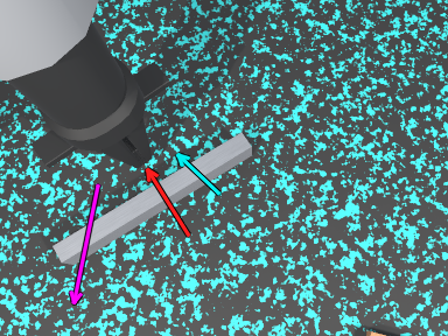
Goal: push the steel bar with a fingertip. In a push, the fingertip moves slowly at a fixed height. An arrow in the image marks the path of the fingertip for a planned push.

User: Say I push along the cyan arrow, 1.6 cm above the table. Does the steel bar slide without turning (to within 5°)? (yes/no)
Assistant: no
